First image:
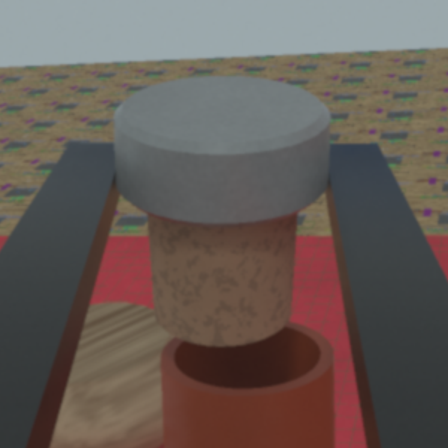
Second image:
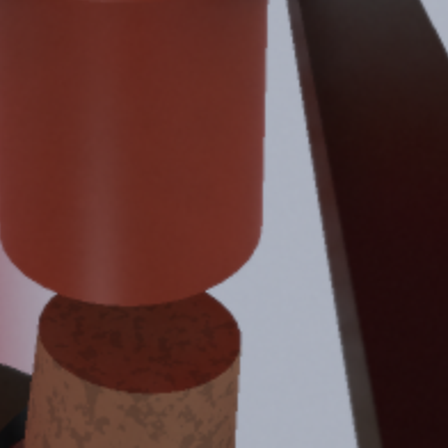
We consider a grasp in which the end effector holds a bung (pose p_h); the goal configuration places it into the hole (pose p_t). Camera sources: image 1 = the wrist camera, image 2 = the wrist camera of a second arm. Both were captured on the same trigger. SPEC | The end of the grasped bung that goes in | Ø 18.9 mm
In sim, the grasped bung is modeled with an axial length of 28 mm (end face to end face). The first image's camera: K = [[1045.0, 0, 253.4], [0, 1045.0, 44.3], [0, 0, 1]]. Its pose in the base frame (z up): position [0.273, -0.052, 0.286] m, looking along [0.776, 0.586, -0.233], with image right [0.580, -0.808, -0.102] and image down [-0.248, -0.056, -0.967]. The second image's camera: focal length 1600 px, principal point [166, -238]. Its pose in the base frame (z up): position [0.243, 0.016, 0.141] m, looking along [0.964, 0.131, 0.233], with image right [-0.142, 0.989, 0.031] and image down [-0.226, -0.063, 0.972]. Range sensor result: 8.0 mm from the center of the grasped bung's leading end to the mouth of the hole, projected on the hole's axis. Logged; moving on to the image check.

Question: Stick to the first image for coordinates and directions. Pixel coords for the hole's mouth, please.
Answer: [247, 353]

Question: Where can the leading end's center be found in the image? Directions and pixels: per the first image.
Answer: [223, 308]

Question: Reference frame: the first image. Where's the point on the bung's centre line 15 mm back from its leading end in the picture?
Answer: [222, 201]

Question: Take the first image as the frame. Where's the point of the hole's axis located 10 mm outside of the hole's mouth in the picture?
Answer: [245, 282]

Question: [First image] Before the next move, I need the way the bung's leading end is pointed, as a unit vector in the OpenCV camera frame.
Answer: [-0.01, 0.96, 0.28]

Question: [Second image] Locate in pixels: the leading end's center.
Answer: [139, 329]

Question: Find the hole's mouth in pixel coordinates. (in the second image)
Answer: [130, 220]

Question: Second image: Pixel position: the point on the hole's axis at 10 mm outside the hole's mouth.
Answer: [131, 313]

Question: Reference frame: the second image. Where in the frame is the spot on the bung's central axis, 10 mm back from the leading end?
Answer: [130, 428]

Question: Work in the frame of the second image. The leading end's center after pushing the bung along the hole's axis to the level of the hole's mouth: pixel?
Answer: [139, 252]

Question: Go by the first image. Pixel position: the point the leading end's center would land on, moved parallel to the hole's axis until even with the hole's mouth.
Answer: [224, 366]

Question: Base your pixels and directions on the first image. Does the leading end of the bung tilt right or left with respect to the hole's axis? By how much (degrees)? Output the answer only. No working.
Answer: 1° left

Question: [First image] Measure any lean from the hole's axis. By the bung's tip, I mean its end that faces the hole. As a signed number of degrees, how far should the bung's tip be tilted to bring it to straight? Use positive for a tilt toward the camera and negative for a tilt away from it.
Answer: +7°

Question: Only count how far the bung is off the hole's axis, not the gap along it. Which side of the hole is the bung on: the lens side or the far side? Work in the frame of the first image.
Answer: the lens side

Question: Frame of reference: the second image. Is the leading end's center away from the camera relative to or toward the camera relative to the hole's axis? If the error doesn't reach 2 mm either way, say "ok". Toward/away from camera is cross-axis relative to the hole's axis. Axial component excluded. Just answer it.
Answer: toward

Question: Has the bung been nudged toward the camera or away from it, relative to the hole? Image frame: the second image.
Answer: Toward it
